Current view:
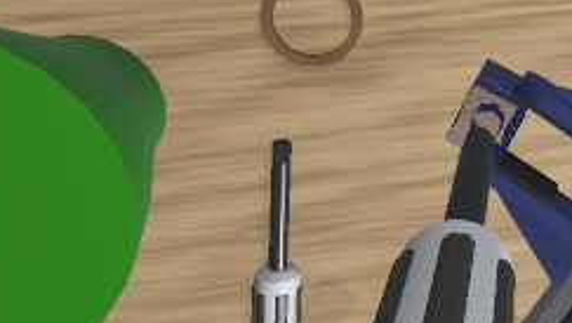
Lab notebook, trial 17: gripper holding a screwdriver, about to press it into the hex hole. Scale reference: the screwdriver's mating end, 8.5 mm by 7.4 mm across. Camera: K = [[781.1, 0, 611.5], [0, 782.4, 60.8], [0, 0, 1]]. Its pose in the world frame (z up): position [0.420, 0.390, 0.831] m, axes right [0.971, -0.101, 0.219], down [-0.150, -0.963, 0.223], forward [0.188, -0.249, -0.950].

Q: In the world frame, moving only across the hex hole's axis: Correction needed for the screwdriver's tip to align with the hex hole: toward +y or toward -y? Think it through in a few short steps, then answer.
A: Move to the right ≈ 0.5 mm, along [0.89, -0.43, 0.15]
Move further from the camera ≈ -2.3 mm, along [-0.43, -0.90, 0.00]
y: 0.5 × -0.43 + -2.3 × -0.9 = 1.9 mm
Final answer: +y
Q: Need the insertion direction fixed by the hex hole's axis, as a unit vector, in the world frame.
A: [0.14, -0.06, -0.99]
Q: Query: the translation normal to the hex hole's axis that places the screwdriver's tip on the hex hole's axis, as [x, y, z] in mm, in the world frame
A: [1.4, 1.9, 0.1]
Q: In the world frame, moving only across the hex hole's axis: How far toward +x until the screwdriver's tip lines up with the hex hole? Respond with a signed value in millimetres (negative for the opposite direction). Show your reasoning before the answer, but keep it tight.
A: Move to the right ≈ 0.5 mm, along [0.89, -0.43, 0.15]
Move further from the camera ≈ -2.3 mm, along [-0.43, -0.90, 0.00]
x: 0.5 × 0.89 + -2.3 × -0.43 = 1.4 mm
Final answer: 1.4
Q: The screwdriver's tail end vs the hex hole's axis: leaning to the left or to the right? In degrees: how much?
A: 3° right
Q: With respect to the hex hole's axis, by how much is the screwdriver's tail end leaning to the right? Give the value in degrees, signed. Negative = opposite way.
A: 3
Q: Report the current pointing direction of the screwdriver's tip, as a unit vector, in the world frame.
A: [0.12, 0.02, -0.99]
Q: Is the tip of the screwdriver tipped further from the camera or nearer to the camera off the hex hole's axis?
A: Nearer
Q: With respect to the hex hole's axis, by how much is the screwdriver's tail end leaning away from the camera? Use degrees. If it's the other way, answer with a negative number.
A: 4
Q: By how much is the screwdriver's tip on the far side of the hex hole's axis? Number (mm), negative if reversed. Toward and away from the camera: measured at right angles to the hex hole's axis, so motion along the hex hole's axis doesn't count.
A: 2.3
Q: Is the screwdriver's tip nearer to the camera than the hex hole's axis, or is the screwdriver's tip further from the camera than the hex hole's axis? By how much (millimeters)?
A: 2.3 mm further
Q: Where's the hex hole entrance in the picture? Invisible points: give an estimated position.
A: (486, 126)
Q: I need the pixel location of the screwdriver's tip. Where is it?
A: (479, 140)
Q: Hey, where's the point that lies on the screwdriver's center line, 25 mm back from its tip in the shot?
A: (472, 178)
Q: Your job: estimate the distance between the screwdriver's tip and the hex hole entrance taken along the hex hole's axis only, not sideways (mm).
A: 6.8
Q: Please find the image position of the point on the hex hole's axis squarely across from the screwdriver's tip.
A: (483, 132)
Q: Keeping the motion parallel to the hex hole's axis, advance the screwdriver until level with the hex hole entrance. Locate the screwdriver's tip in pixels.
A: (481, 133)
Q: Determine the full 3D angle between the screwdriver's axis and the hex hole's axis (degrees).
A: 5
